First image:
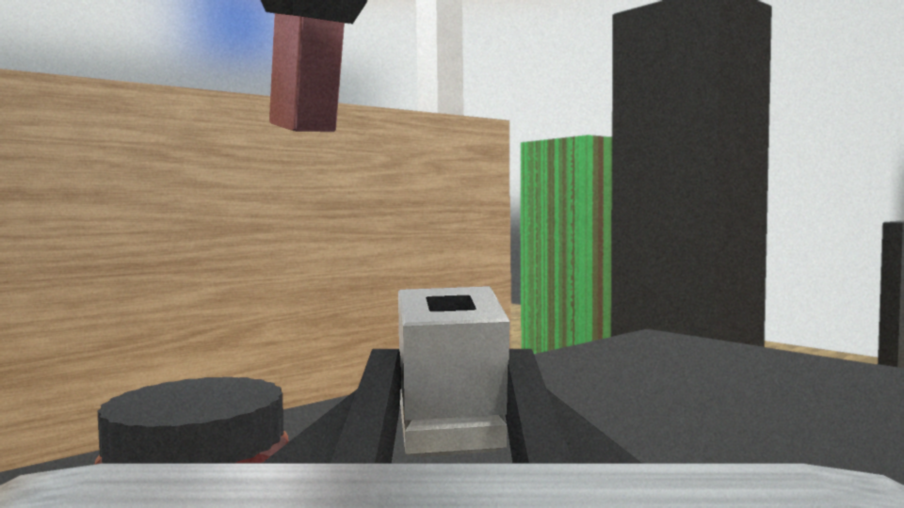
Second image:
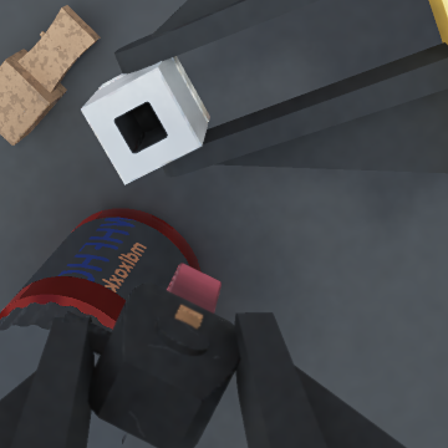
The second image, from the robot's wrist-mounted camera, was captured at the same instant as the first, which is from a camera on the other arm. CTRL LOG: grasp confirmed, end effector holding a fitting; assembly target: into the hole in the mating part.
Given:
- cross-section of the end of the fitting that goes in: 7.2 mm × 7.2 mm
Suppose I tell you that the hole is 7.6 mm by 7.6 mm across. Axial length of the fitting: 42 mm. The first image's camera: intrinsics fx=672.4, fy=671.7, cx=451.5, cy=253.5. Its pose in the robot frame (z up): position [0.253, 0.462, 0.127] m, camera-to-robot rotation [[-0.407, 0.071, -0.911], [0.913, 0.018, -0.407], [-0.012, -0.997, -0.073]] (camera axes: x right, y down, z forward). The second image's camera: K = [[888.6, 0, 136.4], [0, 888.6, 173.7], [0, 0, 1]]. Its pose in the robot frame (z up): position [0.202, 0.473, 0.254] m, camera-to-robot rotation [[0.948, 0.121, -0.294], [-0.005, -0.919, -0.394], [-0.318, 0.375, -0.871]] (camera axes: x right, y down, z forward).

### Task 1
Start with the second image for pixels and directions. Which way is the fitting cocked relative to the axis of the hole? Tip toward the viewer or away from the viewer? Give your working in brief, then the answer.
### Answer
If it were straight, the fitting would be seen about 26° from end-on
It's seen about 19° from end-on
Its rear end leans 26 - 19 = 7° toward the viewer, so its tip points away from the viewer
Answer: Away

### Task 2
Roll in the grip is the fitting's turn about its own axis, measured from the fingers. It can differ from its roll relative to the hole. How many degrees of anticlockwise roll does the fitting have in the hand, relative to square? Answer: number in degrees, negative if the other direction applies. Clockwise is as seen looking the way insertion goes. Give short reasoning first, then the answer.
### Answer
Across its tip, its midline runs from (171, 281) to (213, 302)
Square in the fingers, that would run from (168, 291) to (215, 292)
So it's rolled about 26° clockwise
Answer: -26

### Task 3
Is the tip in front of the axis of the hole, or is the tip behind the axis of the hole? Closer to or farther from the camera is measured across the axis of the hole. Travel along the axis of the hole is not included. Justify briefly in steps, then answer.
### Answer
The second image: tip at (192, 291), hole at (140, 128)
The first image: tip at (302, 127), hole at (450, 303)
Let g be the gap along the axis, d the offset away from the second image's camera, and s the offset to the right in the second image
s ≈ 17.0 mm
In the second image it looks 18.2 mm out along the axis: 0.29 g + 0.94 d - 0.18 s = 18.2
In the first image it looks 25.4 mm out along the axis: 0.94 g + 0.22 d - 0.26 s = 25.4
Solving: g = 28.5 mm, d = 13.8 mm
Answer: Behind

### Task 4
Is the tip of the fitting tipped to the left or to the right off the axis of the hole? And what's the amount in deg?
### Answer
Right, 4°
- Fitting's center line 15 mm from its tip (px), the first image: (309, 19)
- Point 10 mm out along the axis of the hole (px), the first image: (450, 243)
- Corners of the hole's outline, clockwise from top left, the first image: (425, 296), (470, 294), (477, 310), (429, 312)
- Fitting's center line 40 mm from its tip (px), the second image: (151, 402)
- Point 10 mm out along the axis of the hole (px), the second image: (132, 142)
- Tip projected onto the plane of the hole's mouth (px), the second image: (205, 226)
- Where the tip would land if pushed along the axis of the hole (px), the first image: (313, 311)

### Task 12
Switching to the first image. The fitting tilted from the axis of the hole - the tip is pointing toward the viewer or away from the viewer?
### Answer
Away

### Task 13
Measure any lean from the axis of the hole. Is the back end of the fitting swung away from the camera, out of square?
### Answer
No
